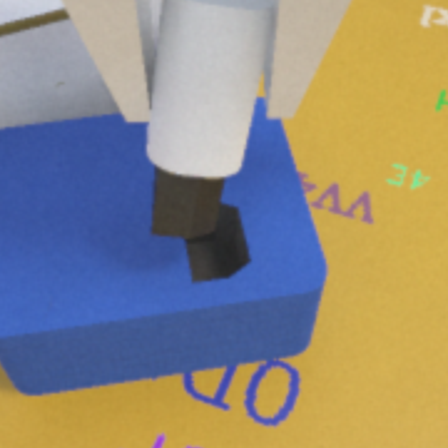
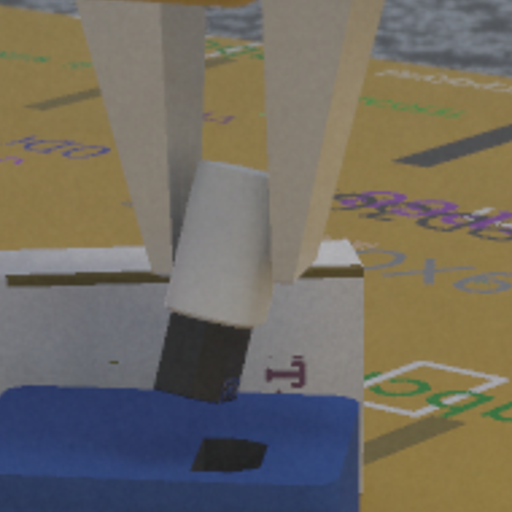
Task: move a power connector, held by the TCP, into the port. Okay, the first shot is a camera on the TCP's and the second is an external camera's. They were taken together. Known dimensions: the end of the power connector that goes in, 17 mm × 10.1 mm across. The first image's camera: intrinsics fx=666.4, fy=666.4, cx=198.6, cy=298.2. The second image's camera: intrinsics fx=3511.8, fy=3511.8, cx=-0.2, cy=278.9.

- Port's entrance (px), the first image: (214, 238)
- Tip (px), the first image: (182, 206)
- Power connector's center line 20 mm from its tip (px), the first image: (200, 95)
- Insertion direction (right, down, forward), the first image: [0.03, 0.53, 0.85]
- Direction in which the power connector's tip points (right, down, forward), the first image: [-0.15, 0.71, 0.69]
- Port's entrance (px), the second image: (230, 455)
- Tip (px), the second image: (196, 394)
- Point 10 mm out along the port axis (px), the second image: (230, 395)
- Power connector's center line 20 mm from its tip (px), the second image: (225, 272)
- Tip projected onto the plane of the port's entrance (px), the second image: (197, 454)
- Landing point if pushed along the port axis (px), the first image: (185, 242)
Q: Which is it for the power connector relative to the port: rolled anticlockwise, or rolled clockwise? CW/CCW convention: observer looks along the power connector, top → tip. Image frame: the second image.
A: Clockwise
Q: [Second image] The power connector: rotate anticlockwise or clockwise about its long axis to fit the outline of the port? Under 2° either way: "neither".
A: Anticlockwise
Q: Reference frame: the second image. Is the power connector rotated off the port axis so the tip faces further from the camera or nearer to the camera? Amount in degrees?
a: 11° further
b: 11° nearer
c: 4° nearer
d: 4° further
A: b
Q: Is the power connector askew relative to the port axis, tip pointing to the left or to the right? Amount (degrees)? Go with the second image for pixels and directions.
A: 13° left
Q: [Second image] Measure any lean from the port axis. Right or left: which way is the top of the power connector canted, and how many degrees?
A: Right, 13 degrees
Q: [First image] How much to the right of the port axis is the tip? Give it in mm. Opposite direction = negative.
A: -5.3
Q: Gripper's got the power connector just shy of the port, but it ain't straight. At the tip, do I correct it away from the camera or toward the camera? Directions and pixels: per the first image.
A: Away
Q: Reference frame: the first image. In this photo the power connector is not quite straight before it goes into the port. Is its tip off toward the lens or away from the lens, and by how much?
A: Toward the lens, 14°
